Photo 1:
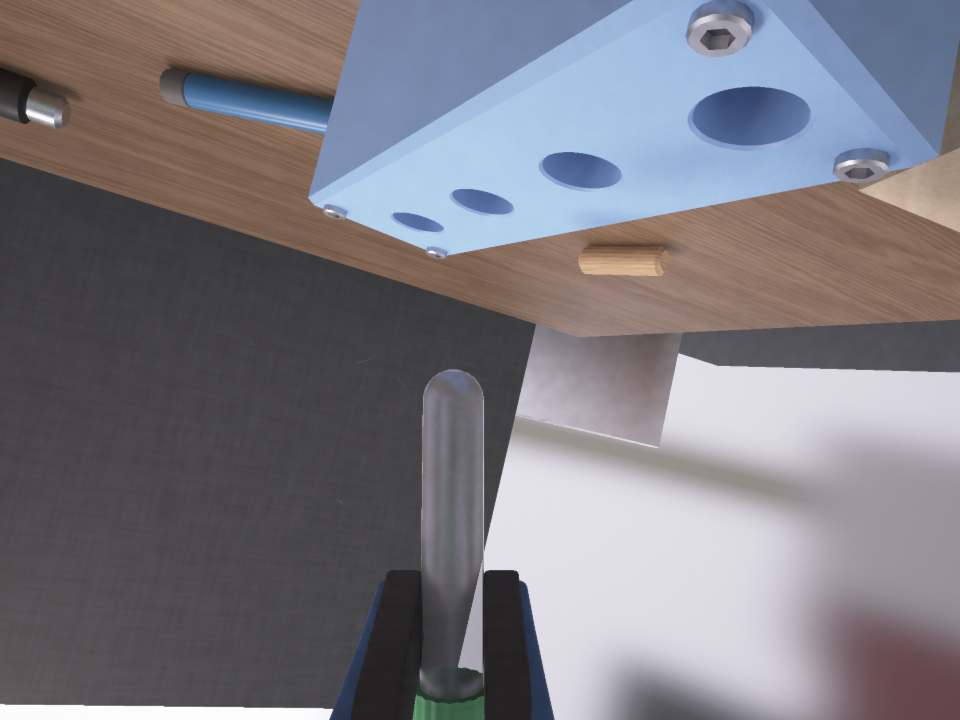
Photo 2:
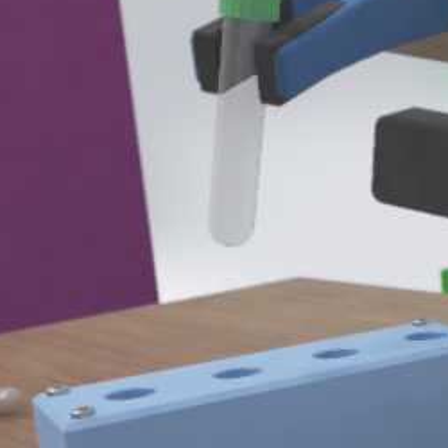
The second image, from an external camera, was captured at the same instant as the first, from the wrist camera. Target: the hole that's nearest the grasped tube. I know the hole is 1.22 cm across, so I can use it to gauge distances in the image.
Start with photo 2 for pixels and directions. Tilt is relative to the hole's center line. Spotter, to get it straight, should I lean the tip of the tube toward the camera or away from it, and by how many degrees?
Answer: Toward the camera, 7°
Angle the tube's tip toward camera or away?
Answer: toward
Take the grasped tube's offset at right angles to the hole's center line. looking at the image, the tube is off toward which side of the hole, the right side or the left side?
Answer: the right side
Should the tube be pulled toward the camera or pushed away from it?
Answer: pushed
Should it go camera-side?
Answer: No.
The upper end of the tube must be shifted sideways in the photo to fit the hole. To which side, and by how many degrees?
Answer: Left, 11°
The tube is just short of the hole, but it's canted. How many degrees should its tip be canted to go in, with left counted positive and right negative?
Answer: -11°
